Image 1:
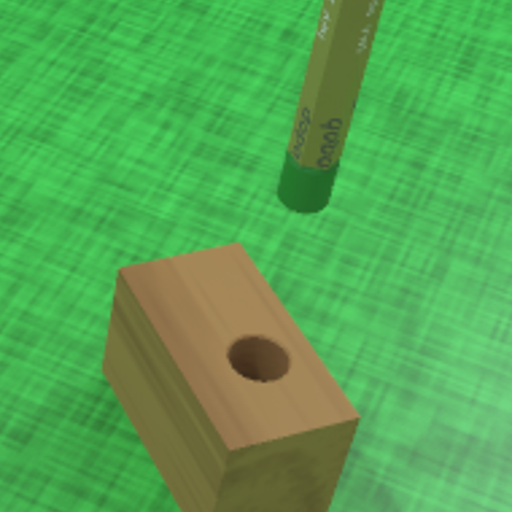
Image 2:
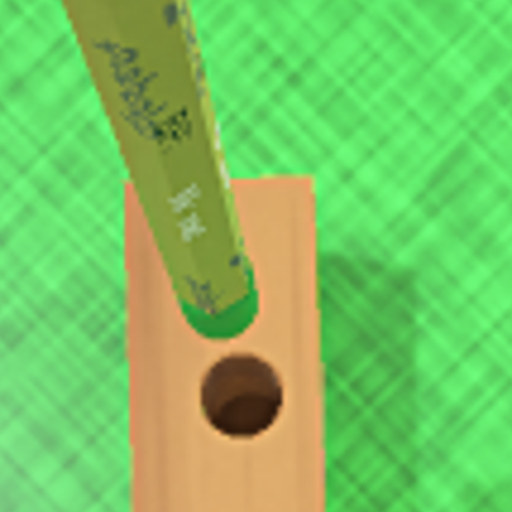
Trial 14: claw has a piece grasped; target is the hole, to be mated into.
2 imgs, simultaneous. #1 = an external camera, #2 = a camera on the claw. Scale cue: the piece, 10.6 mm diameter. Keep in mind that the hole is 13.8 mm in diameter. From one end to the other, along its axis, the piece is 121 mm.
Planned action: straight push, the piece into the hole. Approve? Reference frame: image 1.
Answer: Yes. It's lined up and straight, so push it straight in.
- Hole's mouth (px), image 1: (259, 357)
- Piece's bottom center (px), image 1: (302, 199)
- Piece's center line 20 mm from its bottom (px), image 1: (322, 120)
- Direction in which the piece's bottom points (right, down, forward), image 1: [-0.06, 0.69, 0.73]
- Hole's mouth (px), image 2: (241, 395)
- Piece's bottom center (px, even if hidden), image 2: (220, 303)
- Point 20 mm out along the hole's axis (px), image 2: (231, 361)
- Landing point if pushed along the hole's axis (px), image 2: (244, 390)
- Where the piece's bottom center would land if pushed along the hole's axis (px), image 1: (260, 354)
